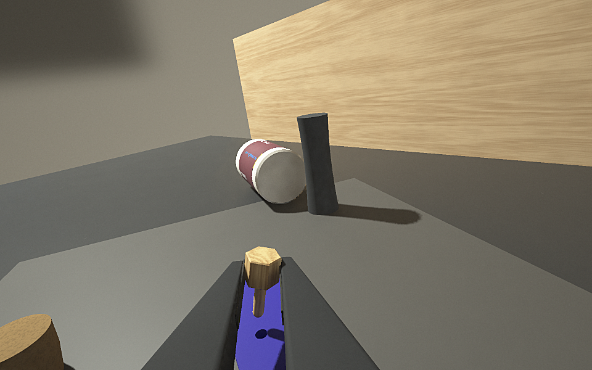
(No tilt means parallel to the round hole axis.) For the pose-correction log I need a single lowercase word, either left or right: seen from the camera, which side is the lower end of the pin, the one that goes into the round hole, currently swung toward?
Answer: left

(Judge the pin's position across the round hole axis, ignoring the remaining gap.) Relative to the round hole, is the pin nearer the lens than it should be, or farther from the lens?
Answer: Farther
